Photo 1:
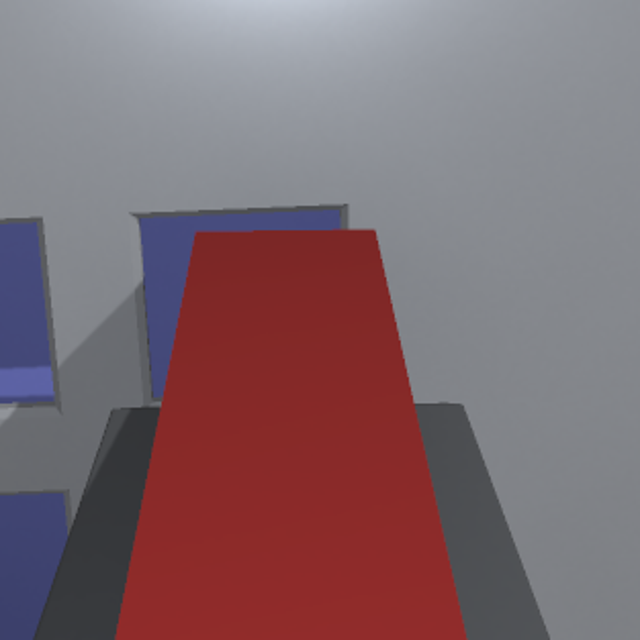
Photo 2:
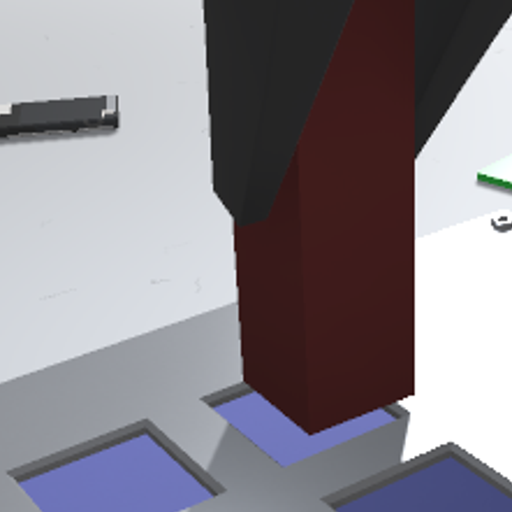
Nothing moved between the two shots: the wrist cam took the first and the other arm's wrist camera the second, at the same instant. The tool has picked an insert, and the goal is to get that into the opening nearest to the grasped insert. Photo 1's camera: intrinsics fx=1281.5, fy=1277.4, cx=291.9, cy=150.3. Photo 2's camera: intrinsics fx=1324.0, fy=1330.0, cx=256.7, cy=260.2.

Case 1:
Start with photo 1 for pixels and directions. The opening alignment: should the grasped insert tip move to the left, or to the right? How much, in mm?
Left, 4.5 mm
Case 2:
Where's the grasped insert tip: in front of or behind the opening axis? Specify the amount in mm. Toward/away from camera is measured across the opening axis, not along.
In front, 0.4 mm
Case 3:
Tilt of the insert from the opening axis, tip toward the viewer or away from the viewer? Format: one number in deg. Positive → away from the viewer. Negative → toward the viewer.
0
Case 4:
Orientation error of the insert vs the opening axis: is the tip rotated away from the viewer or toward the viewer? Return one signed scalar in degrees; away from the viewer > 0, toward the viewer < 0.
0
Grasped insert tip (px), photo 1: (286, 313)
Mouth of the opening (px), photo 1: (244, 310)
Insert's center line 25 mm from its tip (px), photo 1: (287, 424)
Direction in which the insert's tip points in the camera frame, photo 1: [-0.01, -0.26, 0.96]
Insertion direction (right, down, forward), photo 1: [-0.01, -0.26, 0.96]
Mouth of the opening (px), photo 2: (303, 405)
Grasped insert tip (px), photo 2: (327, 387)
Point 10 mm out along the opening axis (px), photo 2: (300, 347)
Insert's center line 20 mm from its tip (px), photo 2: (323, 268)
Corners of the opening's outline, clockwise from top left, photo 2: (206, 398), (320, 355), (403, 412), (284, 462)
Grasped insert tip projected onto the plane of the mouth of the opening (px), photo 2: (327, 395)
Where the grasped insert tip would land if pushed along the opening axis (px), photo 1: (286, 308)
